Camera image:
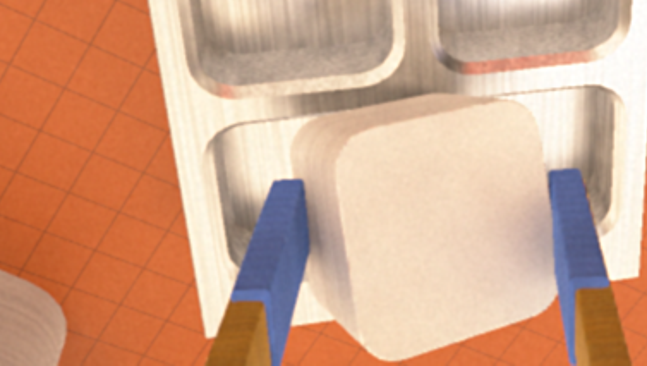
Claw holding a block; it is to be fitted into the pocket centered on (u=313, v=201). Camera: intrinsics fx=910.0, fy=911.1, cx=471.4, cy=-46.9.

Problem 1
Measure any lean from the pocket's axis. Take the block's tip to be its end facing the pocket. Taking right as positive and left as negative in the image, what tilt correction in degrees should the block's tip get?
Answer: 16°
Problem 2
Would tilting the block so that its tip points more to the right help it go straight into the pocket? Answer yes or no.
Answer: yes
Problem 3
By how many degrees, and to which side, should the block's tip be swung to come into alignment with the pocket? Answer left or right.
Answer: 16 degrees, right
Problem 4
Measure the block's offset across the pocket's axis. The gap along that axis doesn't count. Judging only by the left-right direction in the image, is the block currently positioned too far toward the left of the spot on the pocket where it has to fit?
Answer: No
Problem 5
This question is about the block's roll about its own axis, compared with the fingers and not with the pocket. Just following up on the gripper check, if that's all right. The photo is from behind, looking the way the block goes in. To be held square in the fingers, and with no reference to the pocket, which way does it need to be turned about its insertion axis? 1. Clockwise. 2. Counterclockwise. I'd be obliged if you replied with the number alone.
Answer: 1
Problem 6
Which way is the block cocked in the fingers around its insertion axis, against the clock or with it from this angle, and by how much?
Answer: Against the clock, 8°
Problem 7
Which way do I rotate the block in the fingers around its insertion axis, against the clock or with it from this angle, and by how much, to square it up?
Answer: With the clock, 8°
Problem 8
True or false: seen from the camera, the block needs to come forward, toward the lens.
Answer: False
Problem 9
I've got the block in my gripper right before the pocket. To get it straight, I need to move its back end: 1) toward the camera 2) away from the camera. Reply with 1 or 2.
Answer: 2
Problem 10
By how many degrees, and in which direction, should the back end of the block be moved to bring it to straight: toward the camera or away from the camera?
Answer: 27°, away from the camera
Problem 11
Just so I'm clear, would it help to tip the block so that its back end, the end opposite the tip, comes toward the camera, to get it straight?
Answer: No
